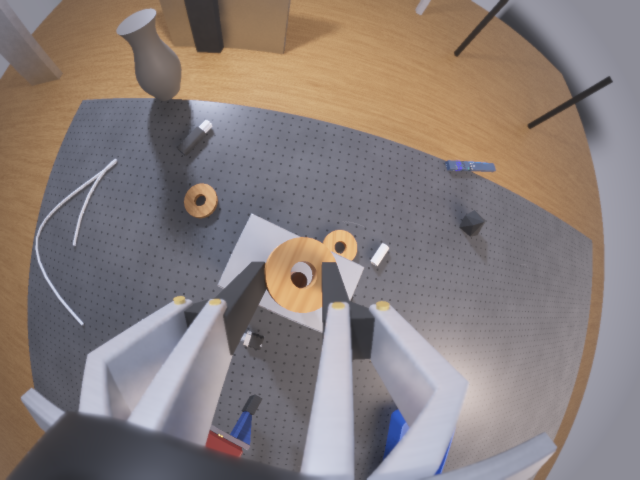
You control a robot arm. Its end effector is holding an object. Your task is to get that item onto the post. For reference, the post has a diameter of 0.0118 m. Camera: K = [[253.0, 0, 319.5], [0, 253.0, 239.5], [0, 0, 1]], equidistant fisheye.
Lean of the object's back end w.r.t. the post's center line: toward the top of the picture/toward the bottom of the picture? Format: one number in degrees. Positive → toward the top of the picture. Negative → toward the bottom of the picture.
1
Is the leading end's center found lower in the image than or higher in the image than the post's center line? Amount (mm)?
4 mm higher
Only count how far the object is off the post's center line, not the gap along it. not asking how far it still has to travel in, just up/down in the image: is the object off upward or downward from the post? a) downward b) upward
b
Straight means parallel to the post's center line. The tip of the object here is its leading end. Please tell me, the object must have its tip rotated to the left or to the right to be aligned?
To the right.
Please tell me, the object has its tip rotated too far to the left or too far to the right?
Too far to the left.
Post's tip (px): [298, 281]
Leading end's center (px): [299, 275]
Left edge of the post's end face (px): [292, 281]
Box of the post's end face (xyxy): [292, 275, 304, 287]
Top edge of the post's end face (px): [298, 275]
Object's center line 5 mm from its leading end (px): [302, 275]
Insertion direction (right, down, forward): [-0.18, 0.12, 0.98]
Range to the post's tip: 15.6 cm
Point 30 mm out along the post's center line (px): [304, 283]
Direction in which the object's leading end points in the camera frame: [-0.36, 0.13, 0.92]
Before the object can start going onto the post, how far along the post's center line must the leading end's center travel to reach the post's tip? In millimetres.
Hard to tell from nearly end-on: probably 0 to 8 mm. A look from the side would help.
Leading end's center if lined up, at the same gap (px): [299, 281]
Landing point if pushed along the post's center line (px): [298, 274]
